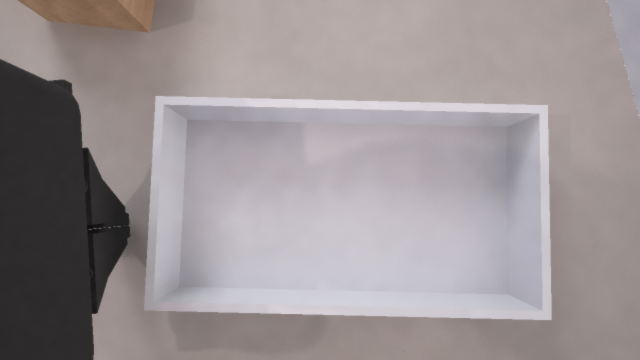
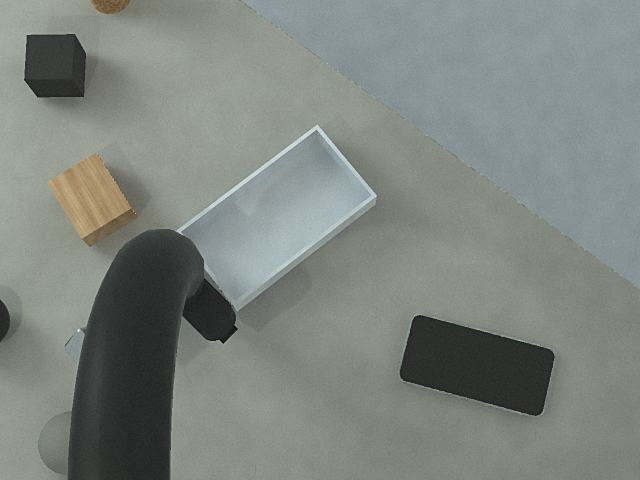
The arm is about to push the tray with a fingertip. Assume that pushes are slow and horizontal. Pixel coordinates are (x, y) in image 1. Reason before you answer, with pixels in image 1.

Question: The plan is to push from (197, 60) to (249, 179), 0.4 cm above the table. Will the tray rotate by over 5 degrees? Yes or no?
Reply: Center of mass: (346, 205)
Looking along the push, its line passes 4.2 cm right of the center of mass.
Pushing on the right turns it counterclockwise.
Answer: Yes
